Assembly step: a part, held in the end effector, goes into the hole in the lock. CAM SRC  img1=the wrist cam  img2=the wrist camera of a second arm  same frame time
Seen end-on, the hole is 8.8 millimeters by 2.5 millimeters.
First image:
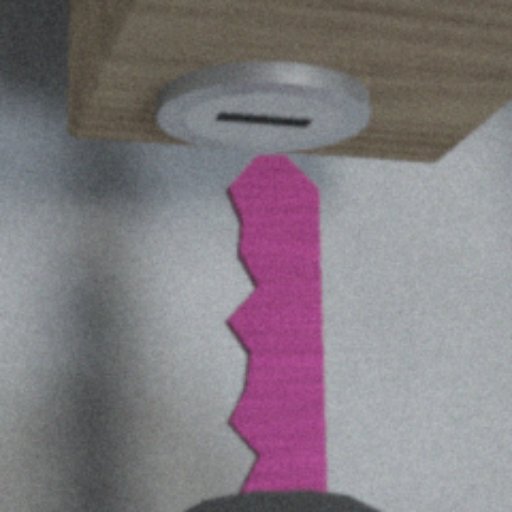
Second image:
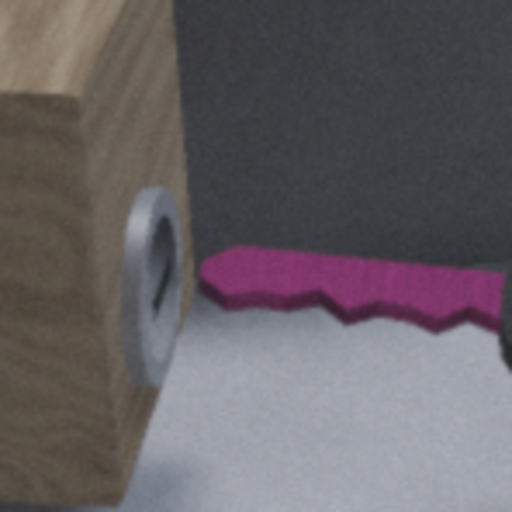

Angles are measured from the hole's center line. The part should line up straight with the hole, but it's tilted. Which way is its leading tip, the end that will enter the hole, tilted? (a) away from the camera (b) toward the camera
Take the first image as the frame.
b
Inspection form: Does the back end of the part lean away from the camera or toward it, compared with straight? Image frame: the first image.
The back end leans 4° away from the camera.
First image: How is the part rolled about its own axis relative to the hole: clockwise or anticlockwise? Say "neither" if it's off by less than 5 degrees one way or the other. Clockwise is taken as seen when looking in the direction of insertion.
neither
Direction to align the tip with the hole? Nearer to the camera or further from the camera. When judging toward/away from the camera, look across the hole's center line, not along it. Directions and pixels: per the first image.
further
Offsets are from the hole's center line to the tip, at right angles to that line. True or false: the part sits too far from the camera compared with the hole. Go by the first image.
False
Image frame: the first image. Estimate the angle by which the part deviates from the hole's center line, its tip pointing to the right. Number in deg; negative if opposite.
-1
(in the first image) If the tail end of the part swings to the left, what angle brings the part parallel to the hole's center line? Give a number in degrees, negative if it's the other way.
+1
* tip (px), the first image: (269, 157)
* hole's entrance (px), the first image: (263, 119)
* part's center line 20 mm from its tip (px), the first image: (274, 379)
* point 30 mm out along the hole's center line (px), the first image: (267, 448)
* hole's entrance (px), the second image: (162, 288)
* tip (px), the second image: (202, 276)
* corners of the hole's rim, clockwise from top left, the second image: (169, 254), (171, 275), (154, 323), (152, 302)
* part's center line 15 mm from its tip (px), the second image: (353, 292)
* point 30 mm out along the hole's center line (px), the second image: (463, 306)
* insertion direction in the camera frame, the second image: [-1.00, -0.07, 0.07]
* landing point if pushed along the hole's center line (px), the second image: (160, 274)
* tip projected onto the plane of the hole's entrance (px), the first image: (269, 114)
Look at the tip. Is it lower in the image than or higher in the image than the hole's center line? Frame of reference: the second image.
higher
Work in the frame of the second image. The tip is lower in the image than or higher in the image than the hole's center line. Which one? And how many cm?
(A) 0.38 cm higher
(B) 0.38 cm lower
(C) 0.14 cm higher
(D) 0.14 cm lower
C
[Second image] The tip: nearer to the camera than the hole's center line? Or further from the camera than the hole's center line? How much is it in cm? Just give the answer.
0.08 cm nearer
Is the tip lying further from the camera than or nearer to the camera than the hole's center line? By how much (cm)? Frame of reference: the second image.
0.08 cm nearer
